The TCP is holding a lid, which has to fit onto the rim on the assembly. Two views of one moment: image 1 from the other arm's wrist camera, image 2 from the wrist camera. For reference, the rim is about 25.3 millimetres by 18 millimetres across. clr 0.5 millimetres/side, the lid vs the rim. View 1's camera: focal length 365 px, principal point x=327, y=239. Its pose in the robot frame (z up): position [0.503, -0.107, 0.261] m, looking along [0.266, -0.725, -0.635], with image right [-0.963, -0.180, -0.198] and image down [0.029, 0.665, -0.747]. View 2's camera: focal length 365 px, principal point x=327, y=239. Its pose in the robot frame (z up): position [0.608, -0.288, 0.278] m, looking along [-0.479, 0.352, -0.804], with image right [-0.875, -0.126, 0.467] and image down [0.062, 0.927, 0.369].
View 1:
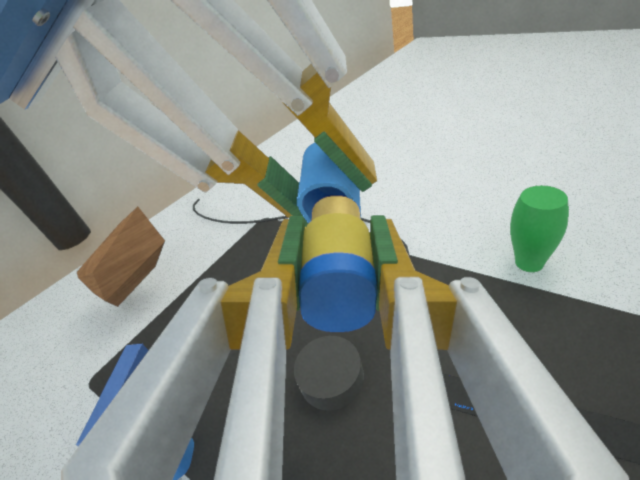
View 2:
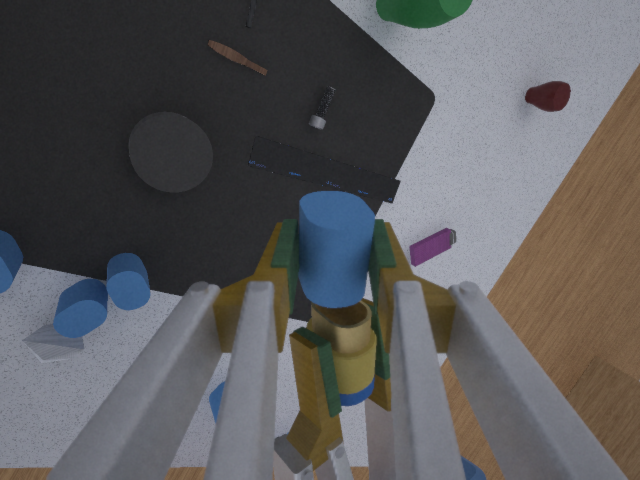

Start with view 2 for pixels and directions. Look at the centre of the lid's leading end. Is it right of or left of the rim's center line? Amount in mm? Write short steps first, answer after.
Leading end at x=330, y=281, rim at x=340, y=307
Gap along the axis ≈ 11.2 mm
Pushed straight on, it lands at x=331, y=305
Its miss has a component of 9.7 px left
Scale that way ≈ 2.56 px/mm
Offset = 9.7 / 2.56 = 3.8 mm
=> left, 3.8 mm
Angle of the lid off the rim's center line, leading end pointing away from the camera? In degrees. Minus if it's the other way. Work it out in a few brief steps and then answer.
Leading end at x=330, y=281
30 mm back along its center line: x=336, y=210
If it were straight, that would be at x=330, y=208
The difference has a component of 1.4 px toward the camera
At about 1.16 px/mm, that's 1.4 / 1.16 = 1.2 mm
Its back end leans asin(1.2 / 30) = 2° that way, so its leading end points away from the camera
=> +2
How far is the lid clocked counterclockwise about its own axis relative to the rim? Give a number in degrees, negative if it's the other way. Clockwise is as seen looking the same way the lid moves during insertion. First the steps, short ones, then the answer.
Across its leading end, its midline runs from x=301, y=285 to x=359, y=278
Matched to the rim, that would run from x=306, y=292 to x=353, y=272
So it's rolled about 23° clockwise
=> -23
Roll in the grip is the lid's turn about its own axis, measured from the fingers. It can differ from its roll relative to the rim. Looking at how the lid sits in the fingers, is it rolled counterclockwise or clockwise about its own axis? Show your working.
Across its leading end, its midline runs from x=301, y=285 to x=359, y=278
Square in the fingers, that would run from x=300, y=280 to x=361, y=283
So it's rolled about 16° counterclockwise
=> counterclockwise
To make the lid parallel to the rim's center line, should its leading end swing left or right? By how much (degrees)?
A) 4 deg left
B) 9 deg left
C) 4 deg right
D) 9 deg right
C
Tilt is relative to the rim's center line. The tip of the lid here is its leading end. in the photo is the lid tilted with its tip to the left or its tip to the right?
left
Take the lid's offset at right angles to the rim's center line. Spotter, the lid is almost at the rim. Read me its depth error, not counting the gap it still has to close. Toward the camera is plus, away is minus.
-0.9 mm
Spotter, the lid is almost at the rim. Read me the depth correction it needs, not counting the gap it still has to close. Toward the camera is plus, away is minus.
+0.9 mm
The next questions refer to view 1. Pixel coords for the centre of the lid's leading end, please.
x=329, y=211
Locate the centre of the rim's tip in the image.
x=335, y=223
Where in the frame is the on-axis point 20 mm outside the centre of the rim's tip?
x=335, y=192
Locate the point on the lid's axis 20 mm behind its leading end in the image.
x=330, y=181
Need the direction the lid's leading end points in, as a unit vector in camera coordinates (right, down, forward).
[-0.02, 0.73, -0.68]
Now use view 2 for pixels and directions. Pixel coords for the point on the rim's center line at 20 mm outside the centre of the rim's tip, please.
x=341, y=263
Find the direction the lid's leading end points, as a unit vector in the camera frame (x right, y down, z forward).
[-0.06, 0.86, 0.50]
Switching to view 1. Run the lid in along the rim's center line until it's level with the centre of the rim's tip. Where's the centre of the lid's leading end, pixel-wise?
x=329, y=229
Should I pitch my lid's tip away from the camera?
No.
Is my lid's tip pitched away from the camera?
Yes.
